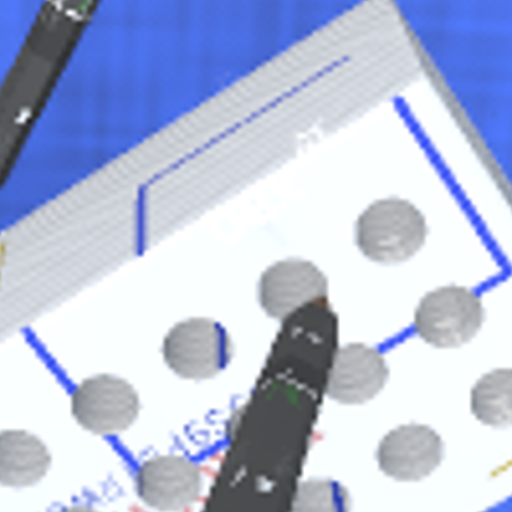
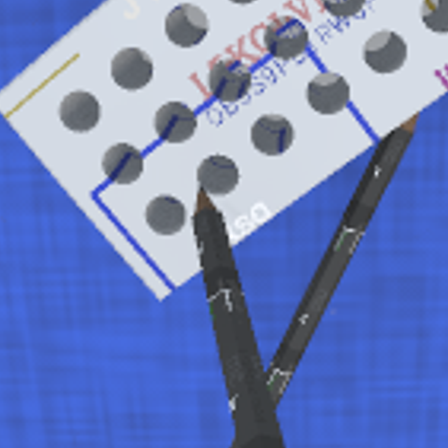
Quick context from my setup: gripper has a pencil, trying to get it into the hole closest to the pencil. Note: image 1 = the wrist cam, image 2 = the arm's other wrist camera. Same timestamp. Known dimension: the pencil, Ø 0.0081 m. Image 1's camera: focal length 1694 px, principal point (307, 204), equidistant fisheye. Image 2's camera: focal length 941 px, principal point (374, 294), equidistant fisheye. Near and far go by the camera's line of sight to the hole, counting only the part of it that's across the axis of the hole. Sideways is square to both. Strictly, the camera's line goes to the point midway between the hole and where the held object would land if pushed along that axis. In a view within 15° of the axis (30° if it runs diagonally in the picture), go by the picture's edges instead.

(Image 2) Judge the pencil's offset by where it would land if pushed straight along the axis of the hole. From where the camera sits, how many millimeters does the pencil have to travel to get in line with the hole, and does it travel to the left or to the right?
3.1 mm, to the right

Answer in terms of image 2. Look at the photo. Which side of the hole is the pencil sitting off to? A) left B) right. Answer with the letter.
A

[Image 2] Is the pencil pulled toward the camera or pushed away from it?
pushed

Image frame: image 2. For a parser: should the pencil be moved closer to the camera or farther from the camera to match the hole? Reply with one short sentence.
It should be moved closer to the camera.

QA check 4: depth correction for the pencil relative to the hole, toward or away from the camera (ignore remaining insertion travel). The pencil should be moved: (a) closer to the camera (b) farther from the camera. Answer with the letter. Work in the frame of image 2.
a

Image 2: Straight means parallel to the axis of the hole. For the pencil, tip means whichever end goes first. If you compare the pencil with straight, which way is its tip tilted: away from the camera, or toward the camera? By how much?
Toward the camera, 6 degrees

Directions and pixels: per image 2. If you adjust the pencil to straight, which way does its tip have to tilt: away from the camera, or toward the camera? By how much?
Away from the camera, 6 degrees

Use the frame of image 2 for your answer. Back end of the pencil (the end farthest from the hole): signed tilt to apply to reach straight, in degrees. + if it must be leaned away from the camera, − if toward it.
-6°

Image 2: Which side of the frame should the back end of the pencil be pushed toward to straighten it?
Left
